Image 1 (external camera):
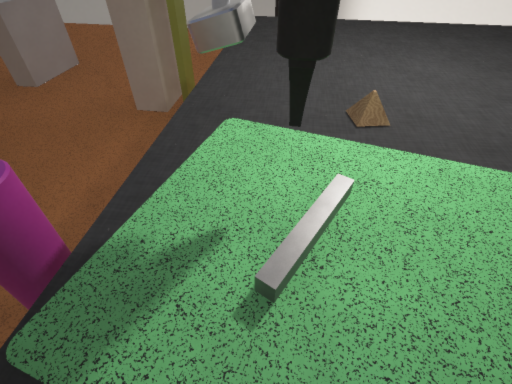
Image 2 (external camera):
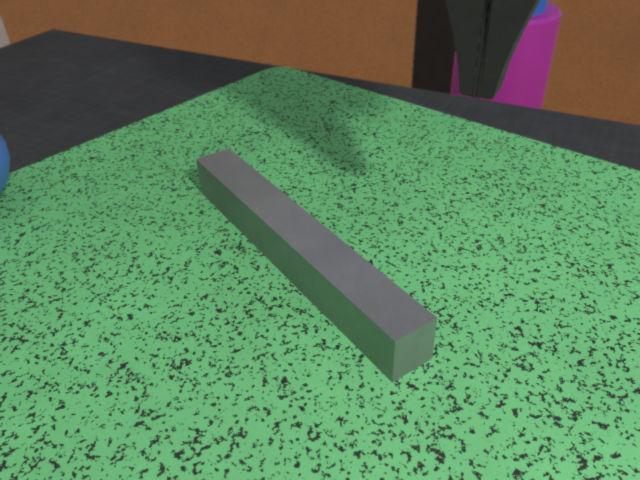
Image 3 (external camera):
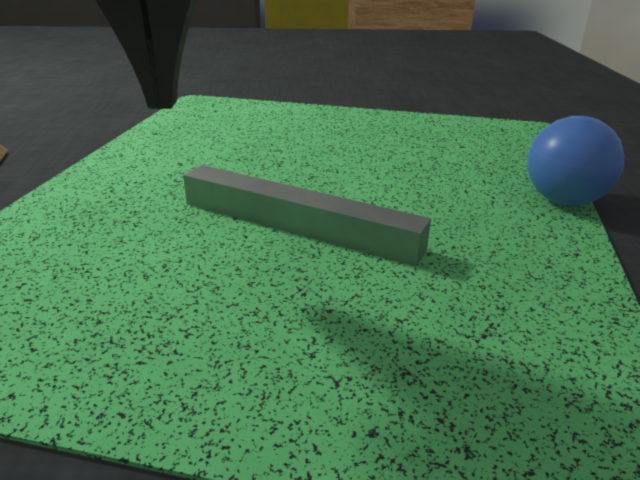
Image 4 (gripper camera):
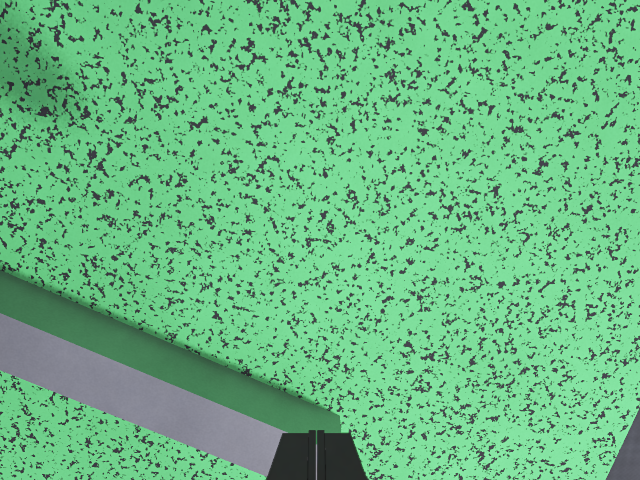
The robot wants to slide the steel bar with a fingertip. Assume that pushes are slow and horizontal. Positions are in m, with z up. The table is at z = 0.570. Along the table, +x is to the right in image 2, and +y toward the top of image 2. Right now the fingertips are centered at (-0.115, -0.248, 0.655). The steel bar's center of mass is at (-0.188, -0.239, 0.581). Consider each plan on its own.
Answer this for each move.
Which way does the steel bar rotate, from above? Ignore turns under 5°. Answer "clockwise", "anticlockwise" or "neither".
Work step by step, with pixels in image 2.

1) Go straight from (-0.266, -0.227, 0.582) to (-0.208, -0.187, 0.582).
Center of mass: (294, 242)
Path: (132, 229) to (259, 183)
Looking along the push, its line passes 0.054 m left of the center of mass.
Pushing on the left turns it clockwise.
Answer: clockwise

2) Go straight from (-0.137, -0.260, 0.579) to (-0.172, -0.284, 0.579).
Center of mass: (294, 242)
Path: (409, 272) to (329, 313)
Looking along the push, its line passes 0.046 m left of the center of mass.
Pushing on the left turns it clockwise.
Answer: clockwise

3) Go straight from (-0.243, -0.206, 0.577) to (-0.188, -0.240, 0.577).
Center of mass: (294, 242)
Path: (189, 211) to (293, 249)
Looking along the push, its line passes 0.001 m right of the center of mass.
The fingertip meets that side 66° from head-on, so it slides along it, and the force ends up left of the center of mass.
That turns it clockwise.
Answer: clockwise
